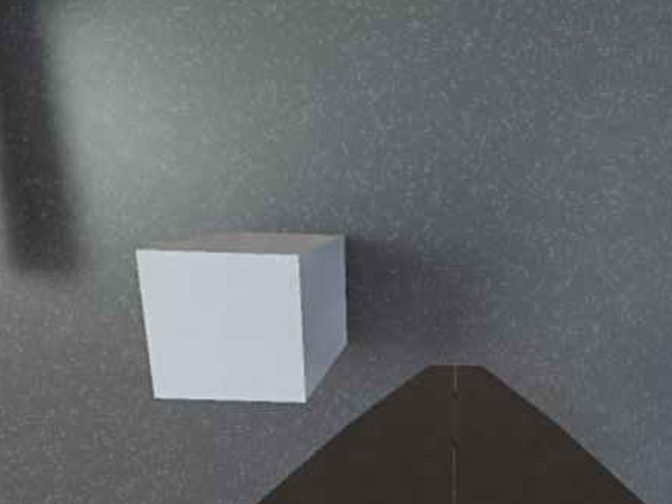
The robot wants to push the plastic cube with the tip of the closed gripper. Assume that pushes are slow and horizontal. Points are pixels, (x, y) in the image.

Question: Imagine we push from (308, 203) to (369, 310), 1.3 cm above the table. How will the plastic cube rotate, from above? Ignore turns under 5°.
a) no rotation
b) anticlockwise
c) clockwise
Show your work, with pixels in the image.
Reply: In the image, it goes mostly down.
The center of mass is at (261, 306). Projected to the push's height, it's at (277, 296).
The push's line passes right of the center of mass.
Pushing down, right of the center of mass, turns it clockwise.
Answer: c
